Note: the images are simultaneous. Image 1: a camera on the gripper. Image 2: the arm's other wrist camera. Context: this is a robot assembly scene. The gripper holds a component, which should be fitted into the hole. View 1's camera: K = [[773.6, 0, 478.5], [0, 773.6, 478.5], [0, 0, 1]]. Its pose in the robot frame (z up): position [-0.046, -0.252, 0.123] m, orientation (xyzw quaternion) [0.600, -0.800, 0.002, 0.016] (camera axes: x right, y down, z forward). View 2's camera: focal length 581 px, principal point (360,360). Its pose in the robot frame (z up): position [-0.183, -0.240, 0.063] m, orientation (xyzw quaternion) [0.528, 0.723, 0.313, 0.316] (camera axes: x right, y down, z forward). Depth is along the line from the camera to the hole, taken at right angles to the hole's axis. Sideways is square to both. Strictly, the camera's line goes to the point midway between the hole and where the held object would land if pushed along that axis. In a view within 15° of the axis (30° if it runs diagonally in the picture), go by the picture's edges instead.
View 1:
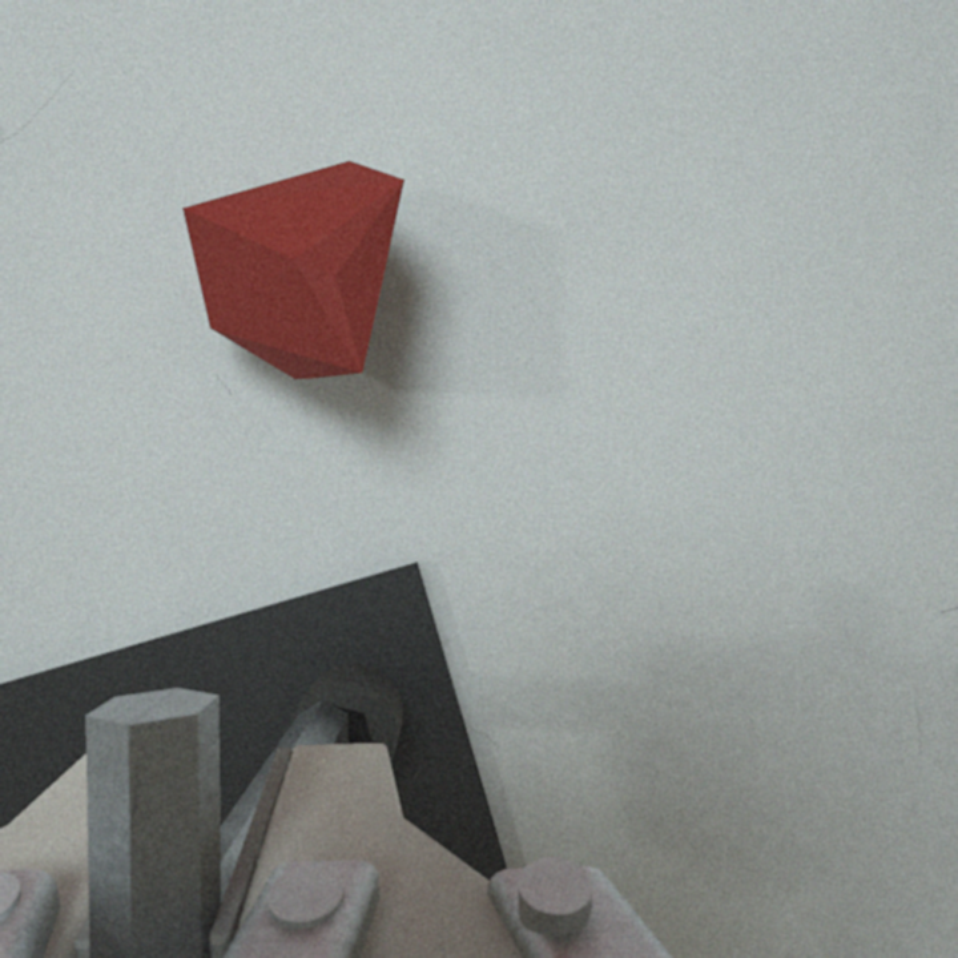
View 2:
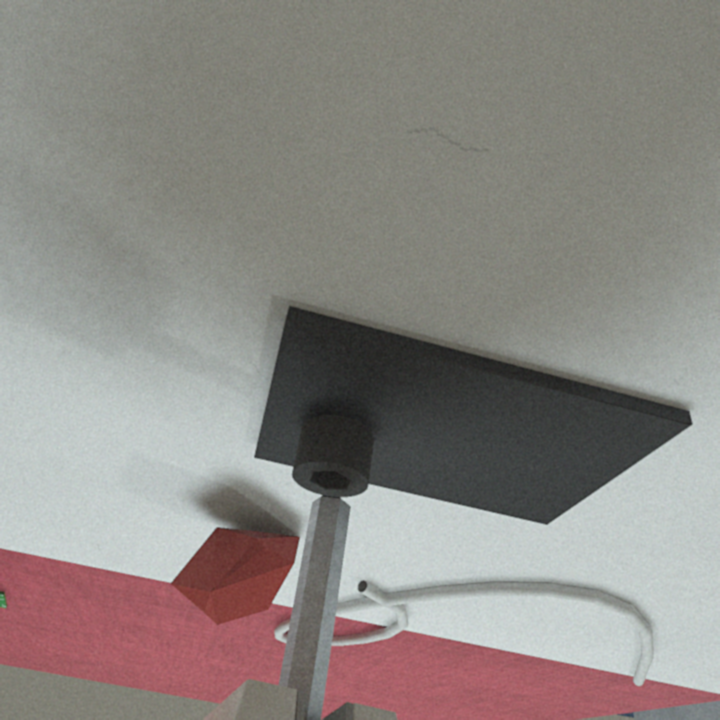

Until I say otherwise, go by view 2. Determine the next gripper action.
Roll the component 15 degrees counterclockwise, as seen from its rear end. Move the component 1.1 mm left and 3.0 mm toward the camera. Then guide it straight in.
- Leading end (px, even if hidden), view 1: (323,727)
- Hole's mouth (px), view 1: (343,735)
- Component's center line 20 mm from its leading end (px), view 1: (291,785)
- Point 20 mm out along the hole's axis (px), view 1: (317,796)
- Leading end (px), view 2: (331,502)
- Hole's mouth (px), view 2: (330,480)
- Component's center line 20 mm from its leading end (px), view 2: (314,608)
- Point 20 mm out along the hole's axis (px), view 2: (312,584)
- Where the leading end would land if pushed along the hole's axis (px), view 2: (334,487)
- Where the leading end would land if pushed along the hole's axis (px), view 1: (327,719)
